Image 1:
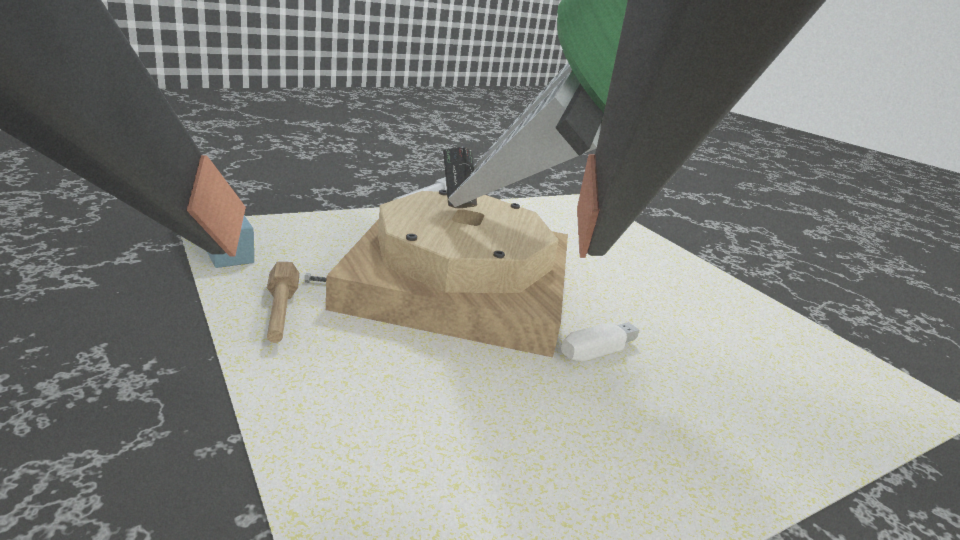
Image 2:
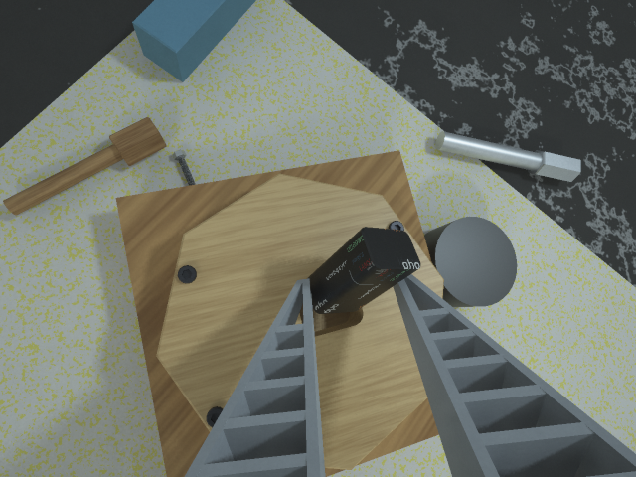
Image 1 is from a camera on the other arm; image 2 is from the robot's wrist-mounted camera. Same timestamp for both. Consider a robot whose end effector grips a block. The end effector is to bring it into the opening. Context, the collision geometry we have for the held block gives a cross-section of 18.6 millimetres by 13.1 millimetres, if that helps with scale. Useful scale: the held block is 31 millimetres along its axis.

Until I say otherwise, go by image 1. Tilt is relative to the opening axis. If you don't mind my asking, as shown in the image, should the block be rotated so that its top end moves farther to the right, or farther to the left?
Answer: Its top end should move 13° farther to the right.
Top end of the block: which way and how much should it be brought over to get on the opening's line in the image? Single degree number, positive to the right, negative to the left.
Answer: 13°
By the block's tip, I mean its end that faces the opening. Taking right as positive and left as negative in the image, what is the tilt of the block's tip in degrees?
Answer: 13°
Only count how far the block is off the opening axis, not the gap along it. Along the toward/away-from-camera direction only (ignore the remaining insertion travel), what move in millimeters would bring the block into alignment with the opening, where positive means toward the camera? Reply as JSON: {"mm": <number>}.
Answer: {"mm": 0.7}
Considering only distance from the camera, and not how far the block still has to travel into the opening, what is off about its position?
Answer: It is too far from the camera
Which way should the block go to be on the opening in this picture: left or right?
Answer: right
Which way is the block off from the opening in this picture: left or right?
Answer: left
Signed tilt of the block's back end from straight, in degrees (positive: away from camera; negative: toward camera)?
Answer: +28°
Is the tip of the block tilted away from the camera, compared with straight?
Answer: No
